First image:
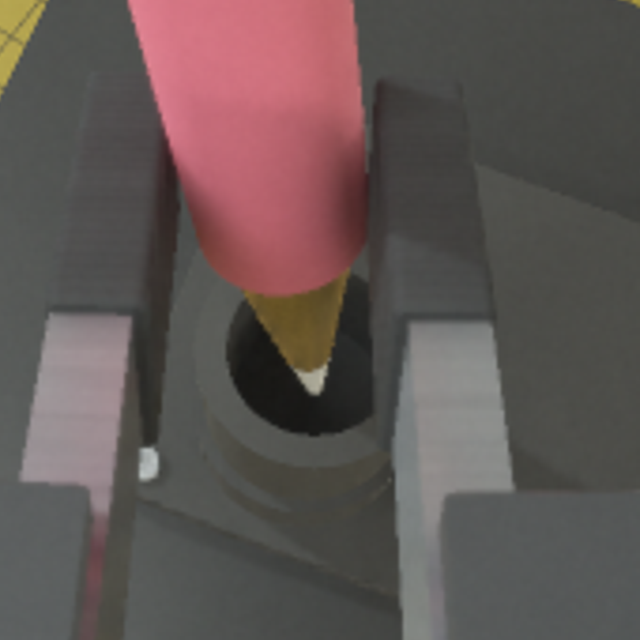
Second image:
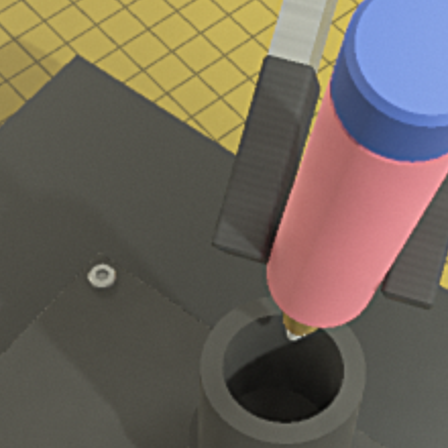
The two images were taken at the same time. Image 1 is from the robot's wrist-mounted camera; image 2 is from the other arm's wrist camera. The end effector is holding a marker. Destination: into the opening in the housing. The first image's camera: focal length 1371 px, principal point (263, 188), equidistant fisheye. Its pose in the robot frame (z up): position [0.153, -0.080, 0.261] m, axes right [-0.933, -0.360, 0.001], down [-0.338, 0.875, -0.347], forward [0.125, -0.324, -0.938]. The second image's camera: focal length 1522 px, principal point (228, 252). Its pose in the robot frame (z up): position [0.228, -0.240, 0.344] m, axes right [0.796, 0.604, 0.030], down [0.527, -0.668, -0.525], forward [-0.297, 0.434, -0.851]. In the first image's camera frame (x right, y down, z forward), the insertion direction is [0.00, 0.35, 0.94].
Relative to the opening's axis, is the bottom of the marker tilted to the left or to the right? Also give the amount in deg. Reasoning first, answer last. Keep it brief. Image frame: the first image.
Bottom at (314, 387)
50 mm back along its center line: (274, 169)
If it were straight, that would be at (334, 276)
The difference has a component of 58.5 px to the left
At about 10.5 px/mm, that's 58.5 / 10.5 = 5.6 mm
Its rear end leans asin(5.6 / 50) = 6° that way, so its bottom points to the right
So: 6 degrees right
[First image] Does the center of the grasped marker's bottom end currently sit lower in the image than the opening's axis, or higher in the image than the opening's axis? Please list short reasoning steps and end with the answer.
Bottom at (314, 387), opening at (314, 348)
Gap along the axis ≈ 2.8 mm
Pushed straight in, it lands at (314, 391)
Its miss has a component of 43.0 px toward the bottom of the picture
Scale that way ≈ 7.44 px/mm
Offset = 43.0 / 7.44 = 5.8 mm
So: lower
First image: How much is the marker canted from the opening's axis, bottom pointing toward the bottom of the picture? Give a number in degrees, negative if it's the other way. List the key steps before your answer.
Bottom at (314, 387)
50 mm back along its center line: (274, 169)
If it were straight, that would be at (334, 276)
The difference has a component of 111.7 px toward the top of the picture
At about 9.94 px/mm, that's 111.7 / 9.94 = 11.2 mm
Its rear end leans asin(11.2 / 50) = 13° that way, so its bottom points toward the bottom of the picture
So: 13
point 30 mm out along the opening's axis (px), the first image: (324, 285)
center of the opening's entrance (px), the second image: (283, 367)
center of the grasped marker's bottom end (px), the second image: (292, 335)
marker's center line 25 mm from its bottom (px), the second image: (309, 300)
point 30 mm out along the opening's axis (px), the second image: (293, 288)
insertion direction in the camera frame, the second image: [-0.03, 0.52, 0.85]
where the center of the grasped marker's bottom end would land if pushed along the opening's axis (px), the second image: (291, 342)
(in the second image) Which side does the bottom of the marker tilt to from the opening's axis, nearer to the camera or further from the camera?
further
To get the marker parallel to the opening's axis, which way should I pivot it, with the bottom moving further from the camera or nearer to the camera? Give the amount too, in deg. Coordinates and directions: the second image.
14 degrees nearer
